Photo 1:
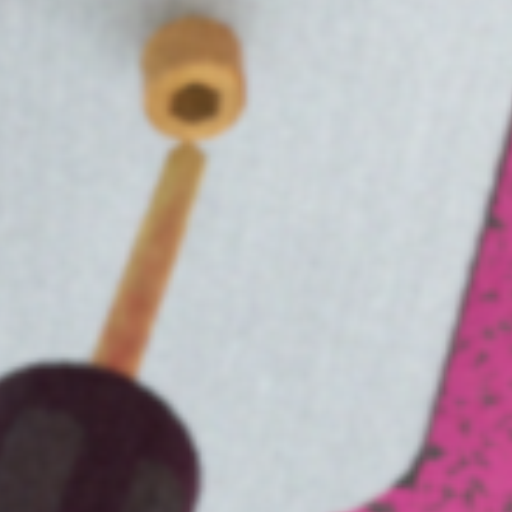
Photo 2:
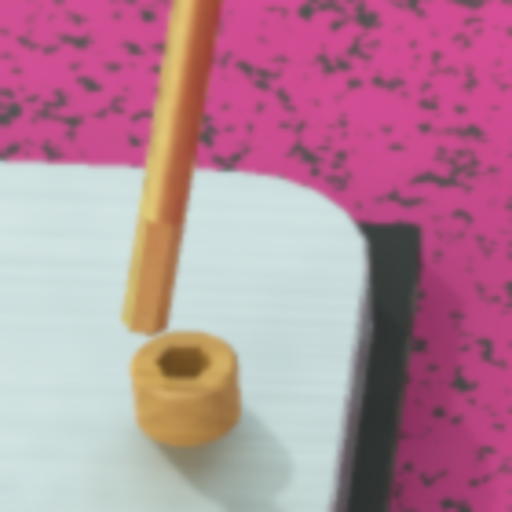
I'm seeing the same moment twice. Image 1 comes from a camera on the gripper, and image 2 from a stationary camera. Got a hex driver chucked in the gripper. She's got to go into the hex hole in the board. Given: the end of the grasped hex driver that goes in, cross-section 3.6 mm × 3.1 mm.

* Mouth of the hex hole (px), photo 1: (195, 104)
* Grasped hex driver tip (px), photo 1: (187, 159)
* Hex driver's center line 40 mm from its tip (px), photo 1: (82, 456)
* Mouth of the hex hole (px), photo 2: (183, 360)
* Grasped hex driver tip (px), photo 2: (143, 327)
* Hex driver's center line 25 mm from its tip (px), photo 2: (191, 36)
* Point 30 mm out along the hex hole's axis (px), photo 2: (155, 52)
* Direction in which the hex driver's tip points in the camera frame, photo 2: [-0.26, 0.86, 0.43]
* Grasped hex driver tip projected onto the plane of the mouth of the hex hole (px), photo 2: (146, 355)
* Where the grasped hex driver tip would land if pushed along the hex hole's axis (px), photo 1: (186, 134)
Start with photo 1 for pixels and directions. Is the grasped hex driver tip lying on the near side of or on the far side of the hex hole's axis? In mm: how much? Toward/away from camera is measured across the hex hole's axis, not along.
Far side, 2.8 mm
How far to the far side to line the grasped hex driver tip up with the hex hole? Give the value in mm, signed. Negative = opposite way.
-2.8
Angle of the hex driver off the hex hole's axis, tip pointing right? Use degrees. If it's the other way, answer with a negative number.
13
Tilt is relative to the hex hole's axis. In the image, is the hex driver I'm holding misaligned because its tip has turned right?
Yes
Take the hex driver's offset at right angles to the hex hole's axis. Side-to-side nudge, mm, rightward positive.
0.9 mm
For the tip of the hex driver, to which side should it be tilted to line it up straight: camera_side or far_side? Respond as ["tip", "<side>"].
["tip", "camera_side"]
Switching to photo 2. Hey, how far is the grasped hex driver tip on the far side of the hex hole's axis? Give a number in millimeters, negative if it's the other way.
1.0
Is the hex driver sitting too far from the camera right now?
Yes
